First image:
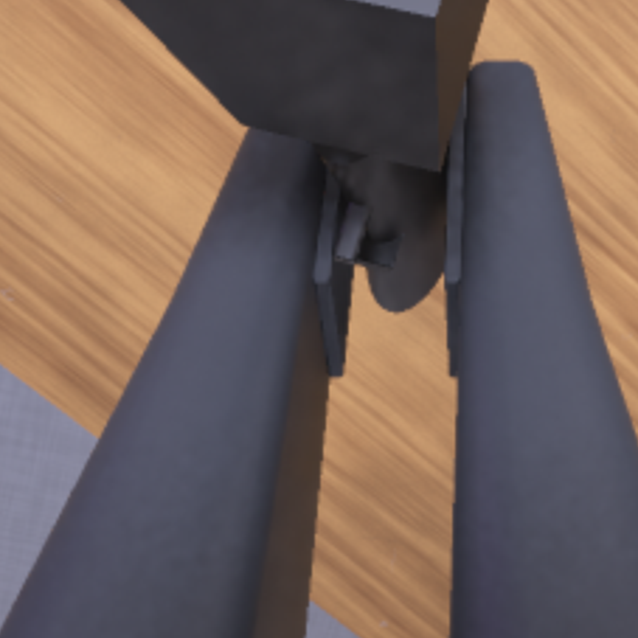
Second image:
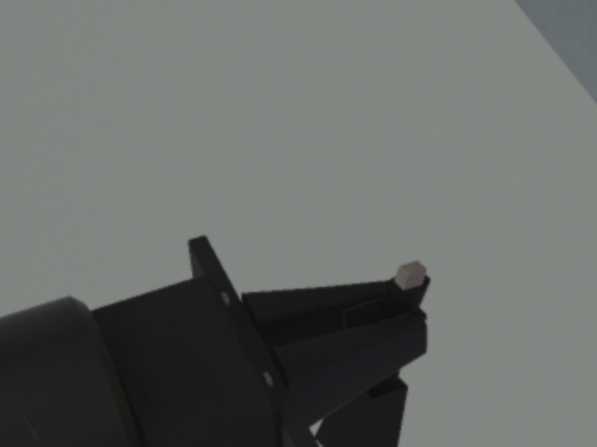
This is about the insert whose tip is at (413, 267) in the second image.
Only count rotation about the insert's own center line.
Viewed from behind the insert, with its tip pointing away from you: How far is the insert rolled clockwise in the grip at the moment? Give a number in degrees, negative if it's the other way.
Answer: 14
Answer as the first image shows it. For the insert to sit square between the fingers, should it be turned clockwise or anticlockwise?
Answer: anticlockwise
